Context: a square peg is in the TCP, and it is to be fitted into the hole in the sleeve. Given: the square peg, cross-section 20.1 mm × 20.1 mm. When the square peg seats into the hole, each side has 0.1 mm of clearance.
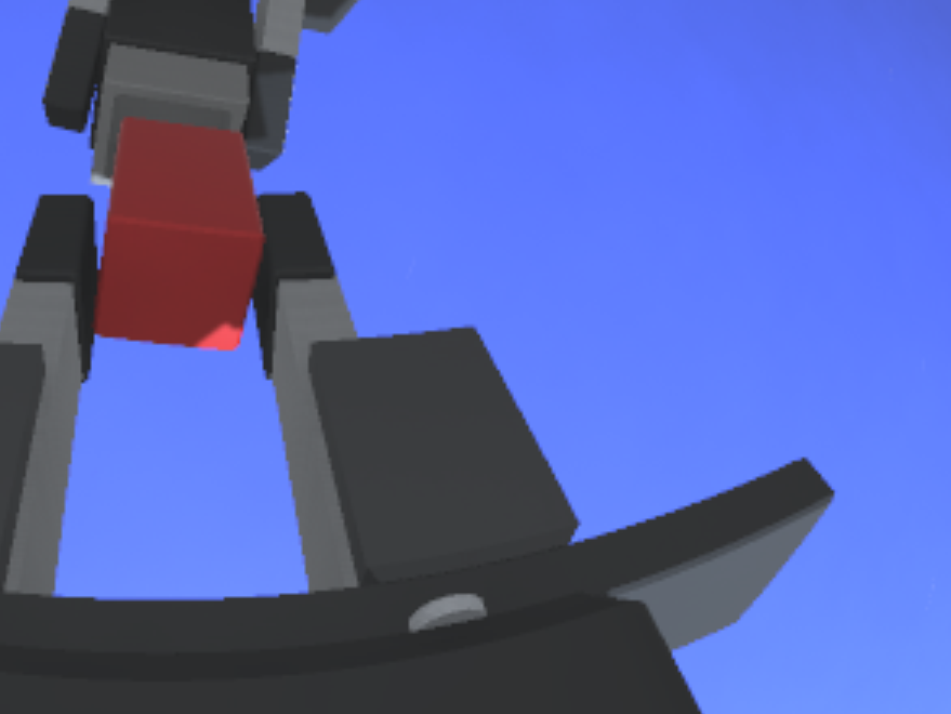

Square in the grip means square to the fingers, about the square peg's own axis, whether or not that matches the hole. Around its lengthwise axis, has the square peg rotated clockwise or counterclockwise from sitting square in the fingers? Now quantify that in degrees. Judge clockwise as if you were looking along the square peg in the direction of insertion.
9° clockwise
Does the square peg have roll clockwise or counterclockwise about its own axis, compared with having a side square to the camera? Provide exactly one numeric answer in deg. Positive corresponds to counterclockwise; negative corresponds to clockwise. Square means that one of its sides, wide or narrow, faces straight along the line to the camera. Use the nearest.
-9
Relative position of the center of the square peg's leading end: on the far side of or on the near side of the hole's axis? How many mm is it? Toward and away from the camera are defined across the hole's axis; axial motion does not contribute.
0.5 mm to the near side
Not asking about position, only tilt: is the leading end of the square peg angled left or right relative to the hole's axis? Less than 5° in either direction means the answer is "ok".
ok
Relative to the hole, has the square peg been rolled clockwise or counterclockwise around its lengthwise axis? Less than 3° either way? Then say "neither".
neither
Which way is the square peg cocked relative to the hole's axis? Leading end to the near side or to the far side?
far side
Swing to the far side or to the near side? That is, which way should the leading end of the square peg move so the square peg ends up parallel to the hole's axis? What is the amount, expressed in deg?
16° to the near side
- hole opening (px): [165, 146]
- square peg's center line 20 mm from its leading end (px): [175, 242]
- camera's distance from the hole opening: 13.1 cm
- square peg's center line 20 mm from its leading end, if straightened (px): [169, 269]
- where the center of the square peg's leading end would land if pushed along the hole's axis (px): [176, 145]
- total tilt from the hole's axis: 16°
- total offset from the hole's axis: 1.9 mm
